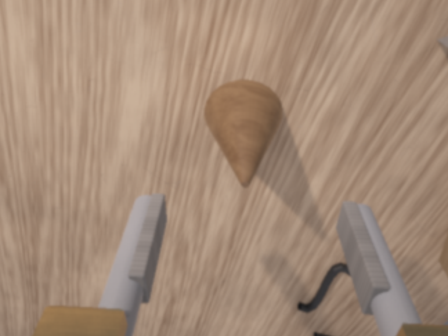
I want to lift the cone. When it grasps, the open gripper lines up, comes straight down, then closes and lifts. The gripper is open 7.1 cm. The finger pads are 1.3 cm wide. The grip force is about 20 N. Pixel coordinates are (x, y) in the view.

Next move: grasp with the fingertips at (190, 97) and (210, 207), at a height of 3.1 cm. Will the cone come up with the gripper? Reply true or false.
false
